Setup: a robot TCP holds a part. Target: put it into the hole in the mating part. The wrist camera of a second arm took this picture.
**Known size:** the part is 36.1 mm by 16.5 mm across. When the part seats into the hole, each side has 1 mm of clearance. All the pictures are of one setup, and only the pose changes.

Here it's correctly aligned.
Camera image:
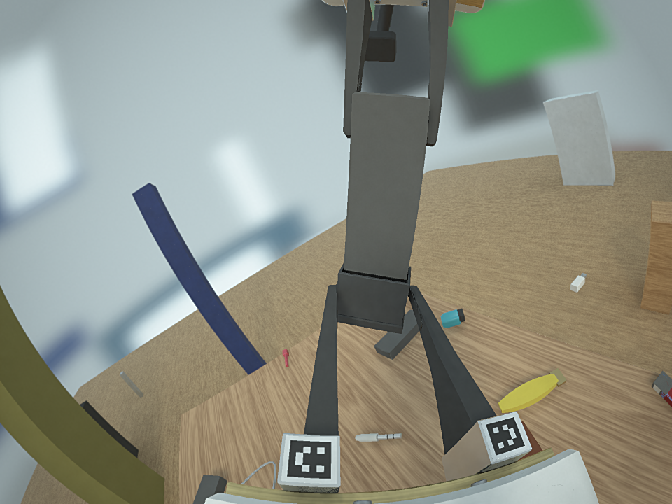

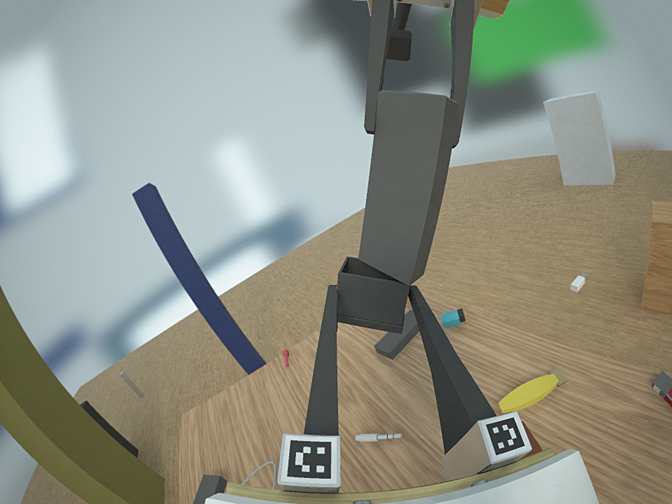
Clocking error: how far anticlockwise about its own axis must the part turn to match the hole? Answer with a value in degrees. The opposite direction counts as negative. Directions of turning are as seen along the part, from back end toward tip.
29
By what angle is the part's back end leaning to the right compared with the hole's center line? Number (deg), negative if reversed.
3
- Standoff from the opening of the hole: 2.1 mm

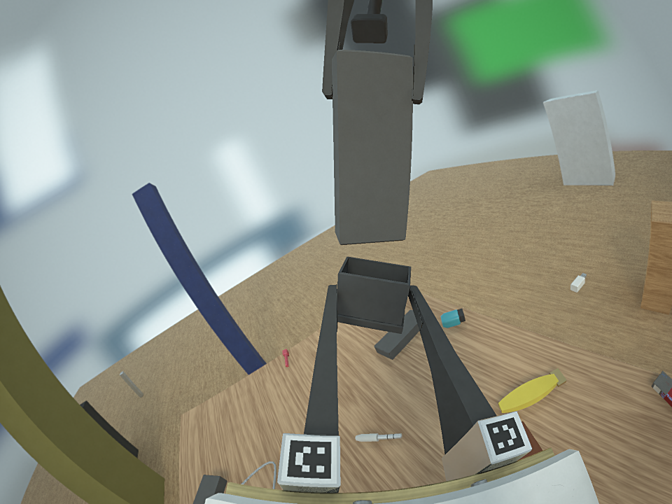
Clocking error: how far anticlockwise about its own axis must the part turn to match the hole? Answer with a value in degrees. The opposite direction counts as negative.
-24
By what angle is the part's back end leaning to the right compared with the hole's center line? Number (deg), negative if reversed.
-3
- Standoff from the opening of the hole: 20.7 mm

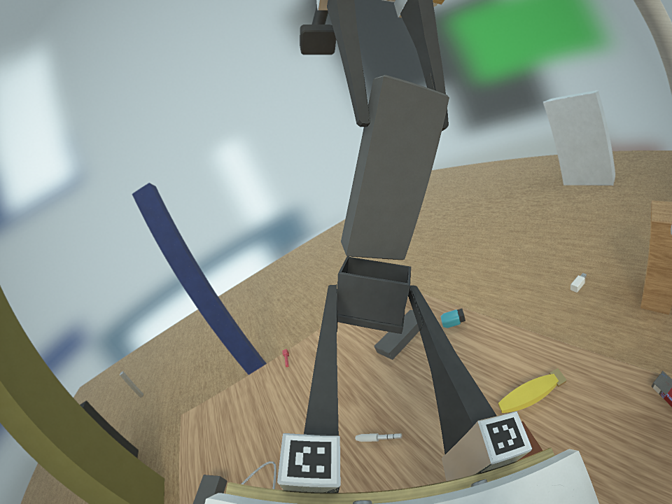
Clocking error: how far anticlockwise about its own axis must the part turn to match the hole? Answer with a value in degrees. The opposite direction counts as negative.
-25
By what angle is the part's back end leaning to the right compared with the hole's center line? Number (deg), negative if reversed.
8
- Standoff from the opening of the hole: 8.4 mm

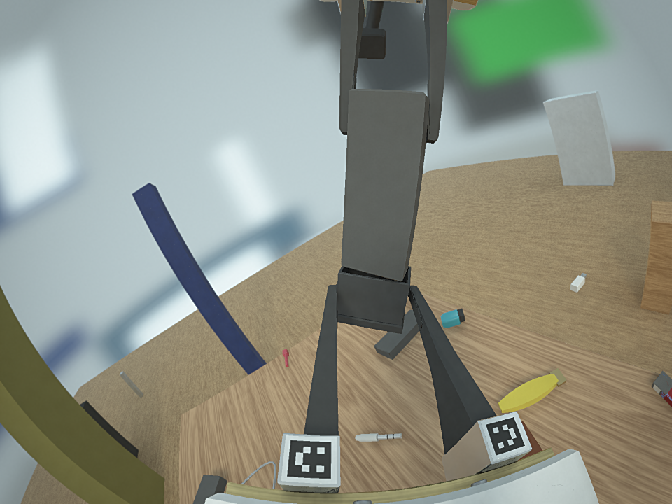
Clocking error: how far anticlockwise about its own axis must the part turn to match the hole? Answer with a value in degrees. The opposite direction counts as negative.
10
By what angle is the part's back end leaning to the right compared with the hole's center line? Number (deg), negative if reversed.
0
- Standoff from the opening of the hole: 1.9 mm

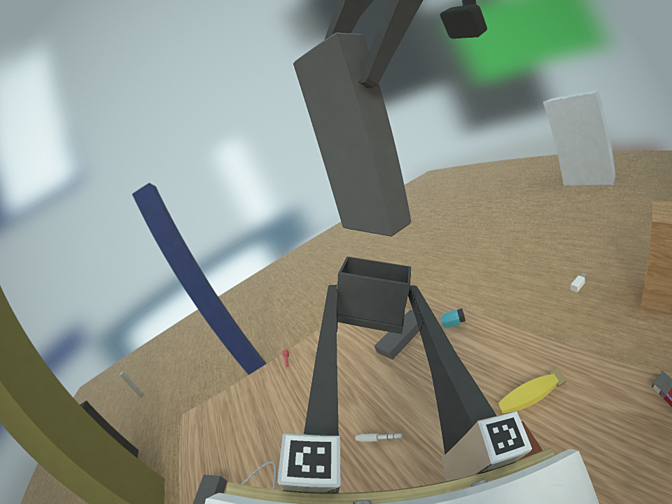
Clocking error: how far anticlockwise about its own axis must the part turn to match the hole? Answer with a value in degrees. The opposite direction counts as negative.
35
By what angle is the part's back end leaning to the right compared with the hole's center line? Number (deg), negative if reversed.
-18
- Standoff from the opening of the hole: 28.1 mm

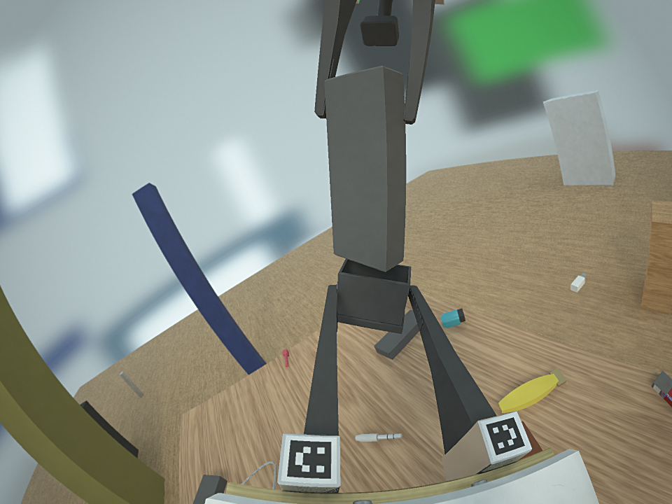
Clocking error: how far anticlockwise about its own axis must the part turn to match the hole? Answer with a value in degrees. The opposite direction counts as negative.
29
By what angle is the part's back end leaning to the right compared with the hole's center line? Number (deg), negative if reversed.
-5
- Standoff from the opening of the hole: 10.5 mm
